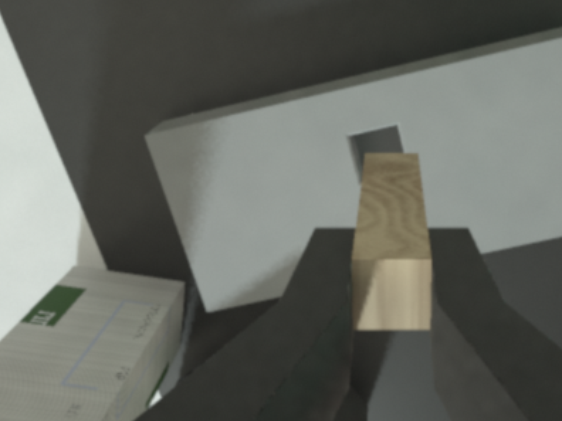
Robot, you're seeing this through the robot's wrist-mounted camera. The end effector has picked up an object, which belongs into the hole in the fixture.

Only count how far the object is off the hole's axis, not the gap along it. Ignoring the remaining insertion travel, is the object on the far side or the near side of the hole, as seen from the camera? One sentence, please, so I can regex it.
It is on the near side.
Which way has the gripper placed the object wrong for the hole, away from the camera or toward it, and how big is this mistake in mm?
Toward the camera, 2 mm.
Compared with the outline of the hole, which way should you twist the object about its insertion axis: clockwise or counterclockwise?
Twist it counterclockwise.
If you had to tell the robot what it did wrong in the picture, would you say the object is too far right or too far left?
I'd say it's too far right.
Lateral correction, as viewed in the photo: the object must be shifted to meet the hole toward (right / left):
Left
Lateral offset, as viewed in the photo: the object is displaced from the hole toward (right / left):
Right
